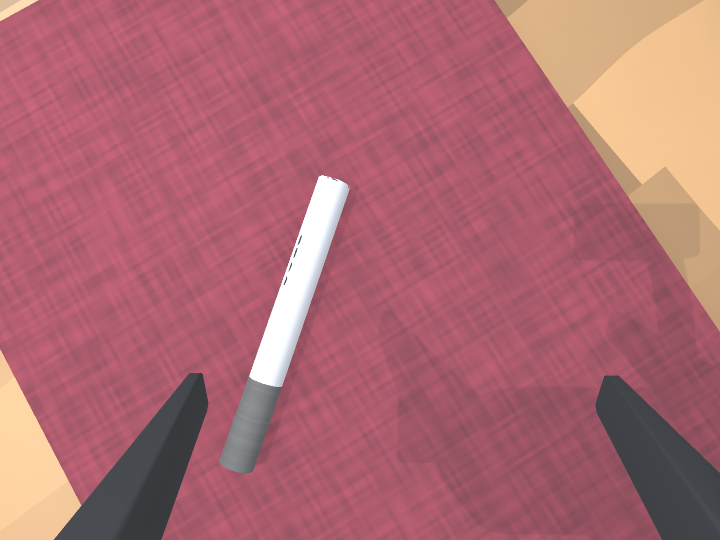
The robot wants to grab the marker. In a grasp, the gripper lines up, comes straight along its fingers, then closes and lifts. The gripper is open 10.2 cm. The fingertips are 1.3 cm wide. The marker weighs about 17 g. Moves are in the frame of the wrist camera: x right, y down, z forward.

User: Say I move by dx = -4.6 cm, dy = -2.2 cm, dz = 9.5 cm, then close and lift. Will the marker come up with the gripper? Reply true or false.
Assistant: false

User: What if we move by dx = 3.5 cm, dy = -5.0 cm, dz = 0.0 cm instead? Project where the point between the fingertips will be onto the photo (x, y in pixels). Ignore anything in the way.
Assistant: (535, 197)

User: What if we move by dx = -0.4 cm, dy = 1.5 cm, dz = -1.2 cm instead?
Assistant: (389, 465)

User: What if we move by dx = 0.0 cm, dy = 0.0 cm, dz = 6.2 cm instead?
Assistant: (388, 350)

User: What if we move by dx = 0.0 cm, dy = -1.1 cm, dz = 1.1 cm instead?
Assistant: (398, 340)

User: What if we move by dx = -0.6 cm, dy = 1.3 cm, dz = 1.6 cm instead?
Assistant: (378, 421)

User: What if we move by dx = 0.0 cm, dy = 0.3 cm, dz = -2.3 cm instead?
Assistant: (411, 431)

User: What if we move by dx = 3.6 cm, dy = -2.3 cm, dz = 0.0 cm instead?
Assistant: (542, 299)

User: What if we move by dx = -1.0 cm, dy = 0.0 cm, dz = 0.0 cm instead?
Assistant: (361, 389)
